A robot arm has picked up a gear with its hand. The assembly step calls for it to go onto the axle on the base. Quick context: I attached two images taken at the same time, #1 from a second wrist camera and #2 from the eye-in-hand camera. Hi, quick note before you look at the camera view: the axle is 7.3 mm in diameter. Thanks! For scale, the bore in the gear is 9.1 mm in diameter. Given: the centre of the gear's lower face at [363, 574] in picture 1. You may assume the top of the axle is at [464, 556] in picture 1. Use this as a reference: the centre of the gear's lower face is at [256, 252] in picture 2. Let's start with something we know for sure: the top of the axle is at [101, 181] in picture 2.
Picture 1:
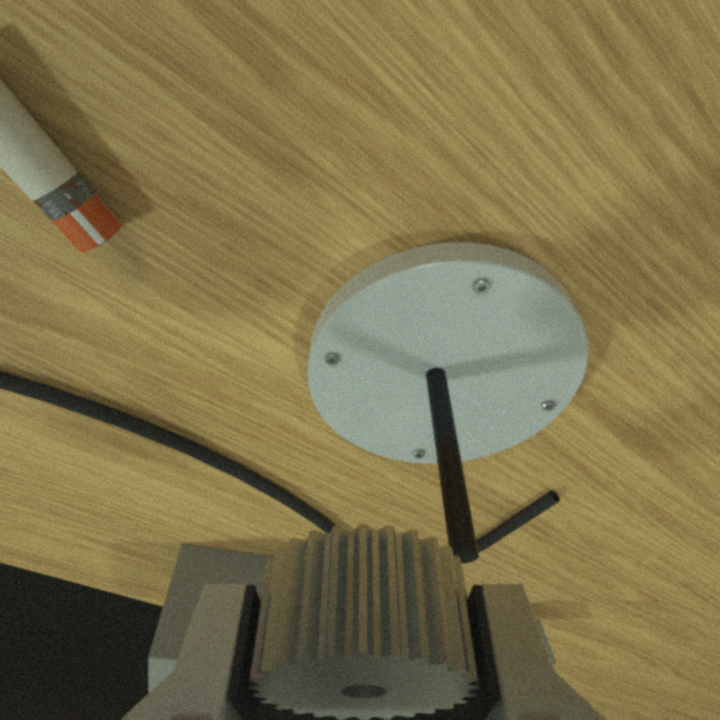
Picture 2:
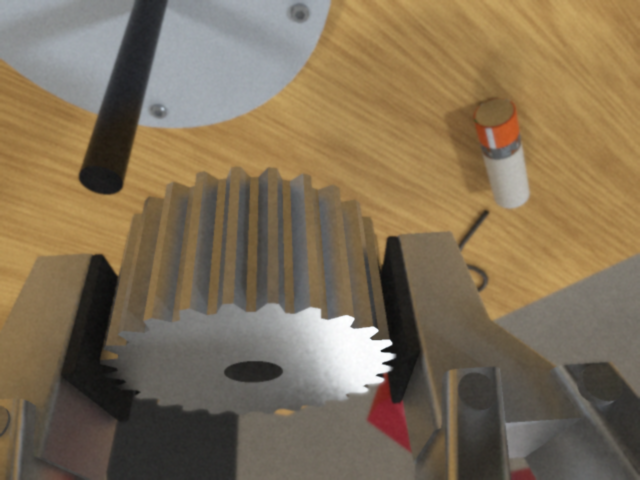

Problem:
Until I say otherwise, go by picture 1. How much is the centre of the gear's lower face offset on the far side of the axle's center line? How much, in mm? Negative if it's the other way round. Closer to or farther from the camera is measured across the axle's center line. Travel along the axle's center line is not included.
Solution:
-14.0
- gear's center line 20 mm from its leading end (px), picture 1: [363, 676]
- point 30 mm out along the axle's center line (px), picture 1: [486, 695]
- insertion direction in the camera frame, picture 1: [0.00, -0.67, 0.74]
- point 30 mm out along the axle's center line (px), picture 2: [56, 340]
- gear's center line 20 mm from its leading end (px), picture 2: [254, 356]
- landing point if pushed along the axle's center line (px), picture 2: [257, 212]
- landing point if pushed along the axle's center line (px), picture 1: [363, 535]
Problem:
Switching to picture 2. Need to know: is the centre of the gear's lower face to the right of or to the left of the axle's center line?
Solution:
right
